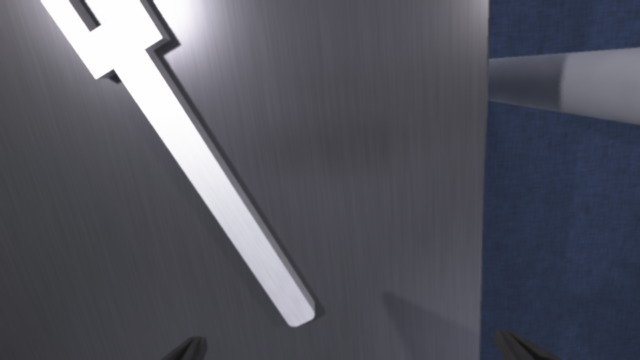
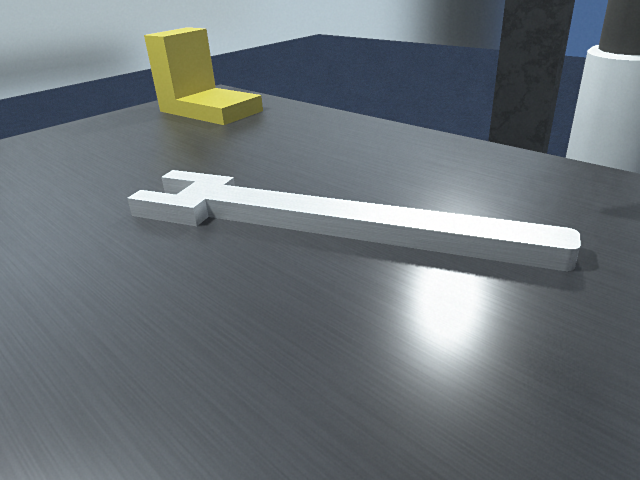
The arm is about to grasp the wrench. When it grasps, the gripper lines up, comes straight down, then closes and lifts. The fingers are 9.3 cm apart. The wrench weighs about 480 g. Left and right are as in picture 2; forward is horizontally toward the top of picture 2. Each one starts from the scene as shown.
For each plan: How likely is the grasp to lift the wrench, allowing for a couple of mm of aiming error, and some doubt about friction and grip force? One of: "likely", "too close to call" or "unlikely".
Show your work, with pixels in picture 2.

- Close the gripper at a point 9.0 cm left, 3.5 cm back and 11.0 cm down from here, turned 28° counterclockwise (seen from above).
Open fingertips: (261, 268) and (334, 186)
Their height above the table: 0.7 cm
Way in: clear.
The fingers overlap it by 0.4 cm from their tips.
Width at the pads: 1.9 cm
Once gripped, the pads press on it head-on.
Weight: about 480 g
Center of mass: (313, 214), 0.0 cm horizontally from the middle of where it's gripped
The pads can hold that.
Answer: likely

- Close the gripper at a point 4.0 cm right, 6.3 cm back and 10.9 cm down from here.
Open fingertips: (527, 273) and (624, 201)
Their height above the table: 0.9 cm
Way in: clear.
The fingers overlap it by 0.3 cm from their tips.
They meet a corner or a slope.
That's too steep for friction to hold.
Answer: unlikely
